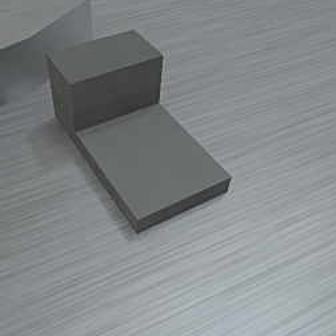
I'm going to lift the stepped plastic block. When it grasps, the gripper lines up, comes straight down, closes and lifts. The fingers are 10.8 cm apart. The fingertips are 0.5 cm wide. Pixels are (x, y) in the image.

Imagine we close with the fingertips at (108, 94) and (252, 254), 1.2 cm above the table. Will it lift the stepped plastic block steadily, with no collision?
No
